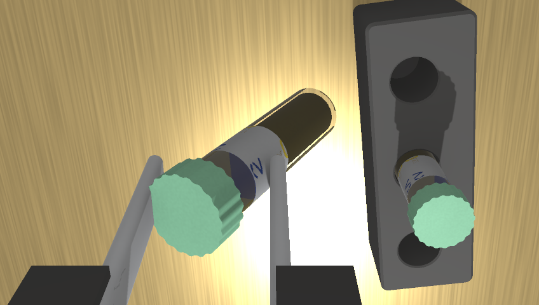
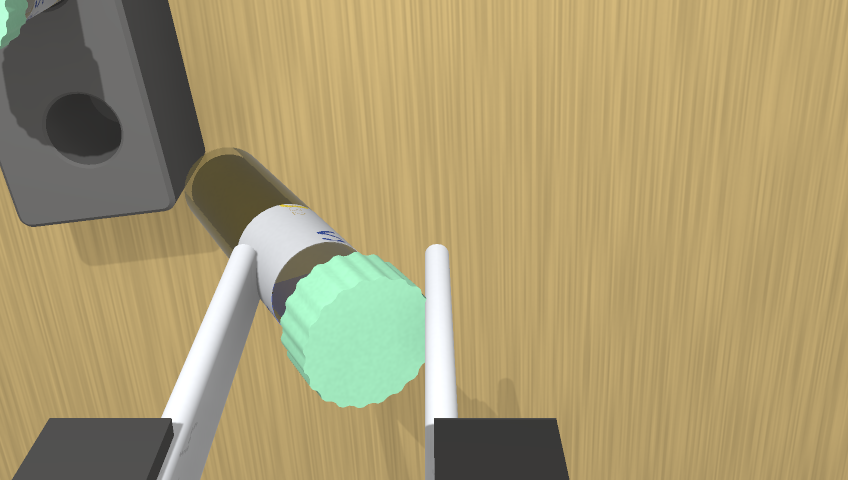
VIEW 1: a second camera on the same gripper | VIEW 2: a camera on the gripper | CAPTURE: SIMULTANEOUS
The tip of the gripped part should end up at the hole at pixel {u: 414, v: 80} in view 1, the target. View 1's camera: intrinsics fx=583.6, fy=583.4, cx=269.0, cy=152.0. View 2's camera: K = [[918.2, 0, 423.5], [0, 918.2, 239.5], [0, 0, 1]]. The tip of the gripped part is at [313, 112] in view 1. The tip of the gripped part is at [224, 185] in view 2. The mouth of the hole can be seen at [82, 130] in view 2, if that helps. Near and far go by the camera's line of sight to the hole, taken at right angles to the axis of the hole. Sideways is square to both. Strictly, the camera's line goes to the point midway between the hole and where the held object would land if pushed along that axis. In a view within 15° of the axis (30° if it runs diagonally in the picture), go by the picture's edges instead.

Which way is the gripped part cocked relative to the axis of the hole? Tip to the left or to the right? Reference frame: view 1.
right
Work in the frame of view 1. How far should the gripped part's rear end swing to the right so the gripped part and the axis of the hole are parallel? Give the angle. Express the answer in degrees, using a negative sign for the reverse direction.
25.4
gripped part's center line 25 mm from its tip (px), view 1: [278, 140]
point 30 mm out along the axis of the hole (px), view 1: [434, 107]
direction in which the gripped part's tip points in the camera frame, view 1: [0.47, -0.39, 0.79]
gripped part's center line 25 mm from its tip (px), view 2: [263, 227]
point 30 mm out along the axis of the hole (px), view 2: [36, 177]
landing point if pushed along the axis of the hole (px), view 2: [251, 130]
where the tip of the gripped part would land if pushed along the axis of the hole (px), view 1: [307, 80]
